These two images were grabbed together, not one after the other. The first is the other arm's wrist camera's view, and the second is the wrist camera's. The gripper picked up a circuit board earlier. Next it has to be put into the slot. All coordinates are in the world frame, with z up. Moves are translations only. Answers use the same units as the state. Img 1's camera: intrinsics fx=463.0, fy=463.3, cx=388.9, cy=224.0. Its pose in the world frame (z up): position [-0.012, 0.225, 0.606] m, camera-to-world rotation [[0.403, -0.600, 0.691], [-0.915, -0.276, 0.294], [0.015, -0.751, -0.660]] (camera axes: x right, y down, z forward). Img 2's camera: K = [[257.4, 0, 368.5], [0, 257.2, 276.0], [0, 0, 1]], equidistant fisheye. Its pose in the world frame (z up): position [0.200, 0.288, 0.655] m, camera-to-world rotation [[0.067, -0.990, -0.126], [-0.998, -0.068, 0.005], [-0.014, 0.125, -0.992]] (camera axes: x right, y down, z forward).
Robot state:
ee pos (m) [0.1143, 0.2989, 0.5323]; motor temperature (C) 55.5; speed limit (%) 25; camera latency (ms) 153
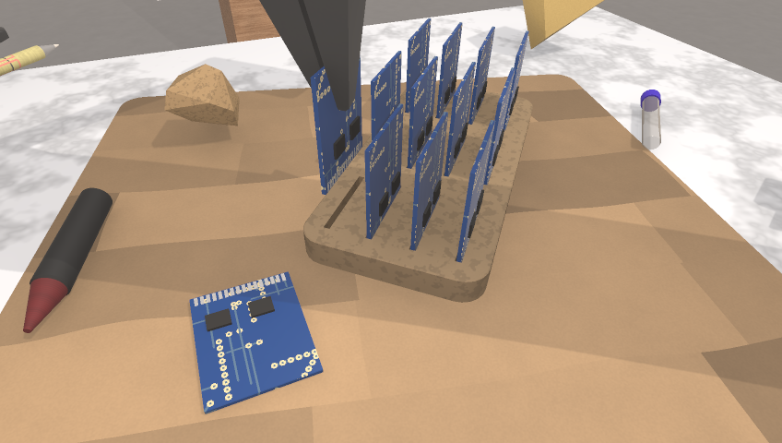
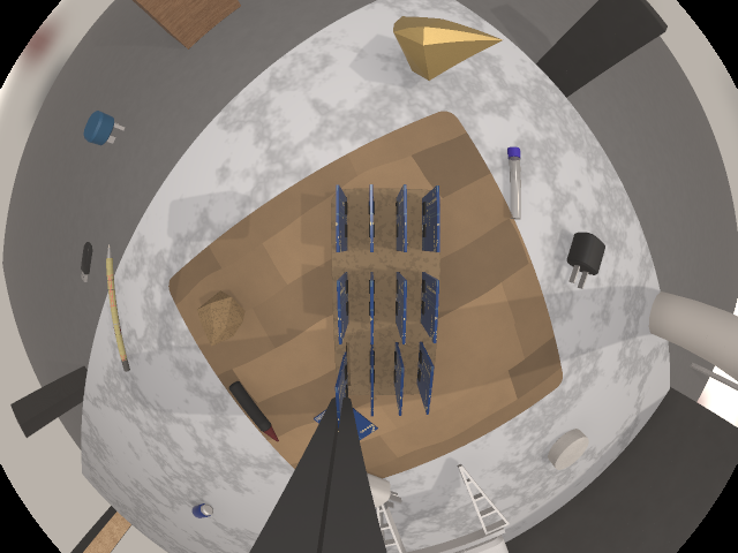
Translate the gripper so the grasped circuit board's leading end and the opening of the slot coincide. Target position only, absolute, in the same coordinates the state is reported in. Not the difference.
[0.1142, 0.2989, 0.5171]
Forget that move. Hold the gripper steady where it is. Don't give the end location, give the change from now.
[0.0000, 0.0000, 0.0000]
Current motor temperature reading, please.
55.5 C
